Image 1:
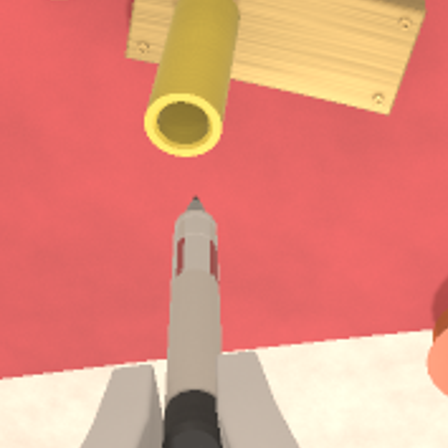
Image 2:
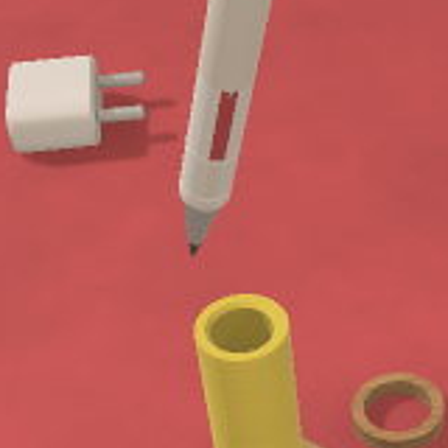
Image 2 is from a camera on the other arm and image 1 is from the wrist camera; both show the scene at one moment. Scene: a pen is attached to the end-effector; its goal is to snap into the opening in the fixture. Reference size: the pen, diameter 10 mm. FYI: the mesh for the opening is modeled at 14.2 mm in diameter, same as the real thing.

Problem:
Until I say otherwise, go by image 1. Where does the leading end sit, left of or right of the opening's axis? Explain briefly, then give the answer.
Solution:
Leading end at x=195, y=197, opening at x=182, y=125
Gap along the axis ≈ 24.7 mm
Pushed straight in, it lands at x=205, y=142
Its miss has a component of 25.9 px right
Scale that way ≈ 3.7 px/mm
Offset = 25.9 / 3.7 = 7.0 mm
Answer: Right

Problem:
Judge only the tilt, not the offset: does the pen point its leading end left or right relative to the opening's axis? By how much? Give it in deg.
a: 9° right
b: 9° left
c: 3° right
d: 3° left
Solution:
d

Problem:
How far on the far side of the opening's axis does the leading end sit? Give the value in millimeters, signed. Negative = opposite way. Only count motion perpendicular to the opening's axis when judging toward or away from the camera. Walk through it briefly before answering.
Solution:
Image 1: leading end at x=195, y=197, opening at x=182, y=125
Image 2: leading end at x=192, y=253, opening at x=241, y=326
Let g be the gap along the axis, d the offset away from image 1's camera, and s the offset to the right in image 1
s ≈ 7.0 mm
In image 1 it looks 17.5 mm out along the axis: 0.57 g + 0.82 d - 0.02 s = 17.5
In image 2 it looks -7.8 mm across the axis (right is positive): -0.73 d - 0.69 s = -7.8
Solving: g = 25.1 mm, d = 4.1 mm
Answer: 4.1

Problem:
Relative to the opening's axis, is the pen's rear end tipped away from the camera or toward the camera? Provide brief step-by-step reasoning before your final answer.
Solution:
If it were straight, the pen would be seen about 39° from end-on
It's seen about 20° from end-on
Its rear end leans 39 - 20 = 19° toward the camera, so its leading end points away from the camera
Answer: Toward

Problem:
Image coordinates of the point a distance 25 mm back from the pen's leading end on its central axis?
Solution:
x=195, y=234

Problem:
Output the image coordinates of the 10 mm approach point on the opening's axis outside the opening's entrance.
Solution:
x=178, y=146

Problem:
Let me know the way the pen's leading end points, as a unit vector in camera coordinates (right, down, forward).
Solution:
[0.01, -0.55, 0.83]

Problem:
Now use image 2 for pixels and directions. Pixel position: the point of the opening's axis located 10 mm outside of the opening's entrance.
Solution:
x=236, y=293

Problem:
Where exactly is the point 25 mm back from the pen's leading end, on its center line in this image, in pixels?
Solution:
x=206, y=180

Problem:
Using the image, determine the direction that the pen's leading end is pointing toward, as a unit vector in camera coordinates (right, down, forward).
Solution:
[-0.18, 0.45, 0.88]

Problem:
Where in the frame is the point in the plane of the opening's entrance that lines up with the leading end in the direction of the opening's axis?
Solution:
x=207, y=338

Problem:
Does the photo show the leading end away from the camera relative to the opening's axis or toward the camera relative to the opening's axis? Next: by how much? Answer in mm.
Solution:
2.1 mm toward
